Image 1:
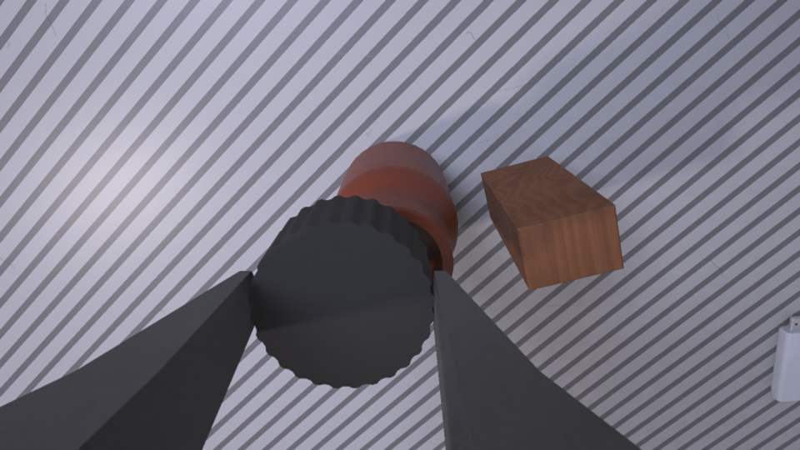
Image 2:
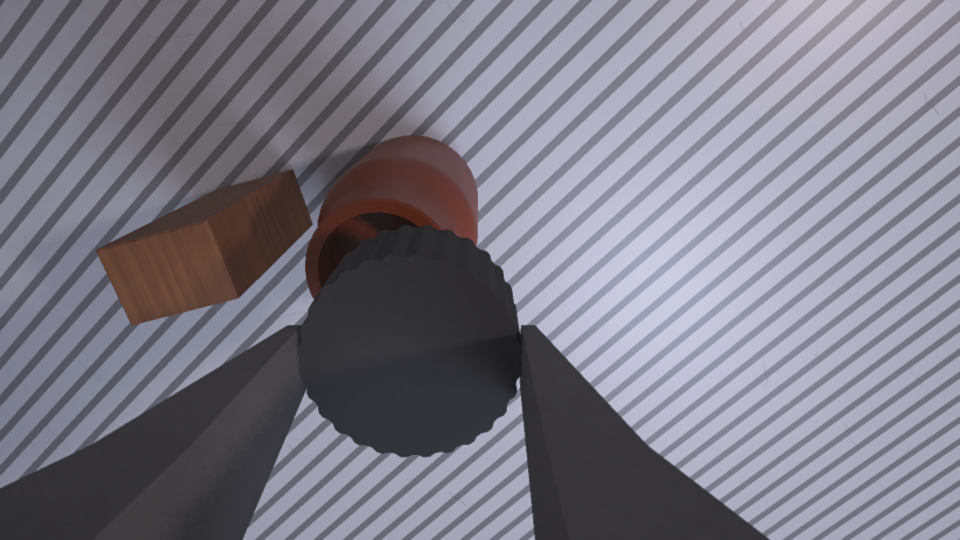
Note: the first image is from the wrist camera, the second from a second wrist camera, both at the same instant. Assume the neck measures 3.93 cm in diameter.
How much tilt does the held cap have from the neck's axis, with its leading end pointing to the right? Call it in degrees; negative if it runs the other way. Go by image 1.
0

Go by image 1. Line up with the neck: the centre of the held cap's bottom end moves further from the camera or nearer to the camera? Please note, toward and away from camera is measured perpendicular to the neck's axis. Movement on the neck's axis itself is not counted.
further

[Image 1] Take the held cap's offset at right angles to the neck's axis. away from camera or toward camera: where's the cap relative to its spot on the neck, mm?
toward camera, 3.9 mm
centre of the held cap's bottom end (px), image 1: (350, 272)
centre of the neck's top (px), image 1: (392, 266)
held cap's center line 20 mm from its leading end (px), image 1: (342, 305)
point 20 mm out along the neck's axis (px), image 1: (390, 294)
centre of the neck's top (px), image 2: (380, 273)
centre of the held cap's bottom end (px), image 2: (420, 318)
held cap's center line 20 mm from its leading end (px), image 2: (411, 356)
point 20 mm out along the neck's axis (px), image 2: (367, 301)
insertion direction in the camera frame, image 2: [0.00, -0.32, 0.95]
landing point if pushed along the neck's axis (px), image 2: (426, 293)
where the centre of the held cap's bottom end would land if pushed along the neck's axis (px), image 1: (355, 250)
